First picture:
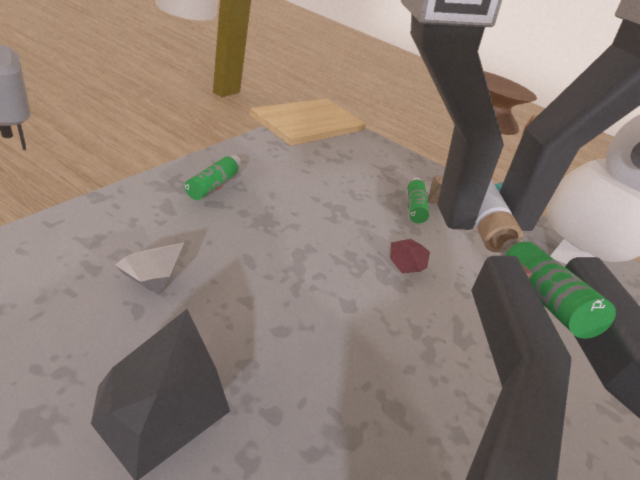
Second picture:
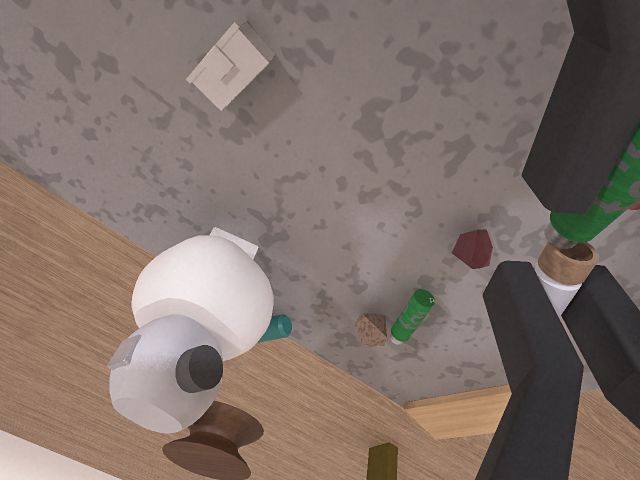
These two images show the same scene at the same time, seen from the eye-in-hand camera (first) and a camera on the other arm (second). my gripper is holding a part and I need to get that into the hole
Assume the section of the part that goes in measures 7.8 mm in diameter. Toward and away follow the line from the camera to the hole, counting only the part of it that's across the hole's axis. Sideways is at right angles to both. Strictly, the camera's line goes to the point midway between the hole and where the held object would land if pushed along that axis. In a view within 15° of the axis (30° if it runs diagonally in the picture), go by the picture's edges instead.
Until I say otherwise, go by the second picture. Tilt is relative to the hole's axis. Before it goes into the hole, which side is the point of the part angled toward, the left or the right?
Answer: It's angled toward the left.
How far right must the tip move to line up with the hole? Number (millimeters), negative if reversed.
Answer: 4
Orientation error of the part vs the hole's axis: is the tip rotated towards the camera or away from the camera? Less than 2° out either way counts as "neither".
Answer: Away
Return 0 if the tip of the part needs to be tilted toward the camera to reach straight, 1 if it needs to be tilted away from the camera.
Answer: 0
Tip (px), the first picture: (512, 249)
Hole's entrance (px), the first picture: (503, 239)
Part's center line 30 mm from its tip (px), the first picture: (573, 302)
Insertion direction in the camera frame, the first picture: [-0.04, -0.68, 0.73]
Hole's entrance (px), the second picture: (573, 248)
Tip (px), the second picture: (559, 236)
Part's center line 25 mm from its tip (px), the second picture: (630, 167)
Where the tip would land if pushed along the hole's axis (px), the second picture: (556, 241)
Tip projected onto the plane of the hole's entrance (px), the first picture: (509, 245)
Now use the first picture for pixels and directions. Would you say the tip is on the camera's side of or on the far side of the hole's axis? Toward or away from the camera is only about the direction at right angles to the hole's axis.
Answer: Far side
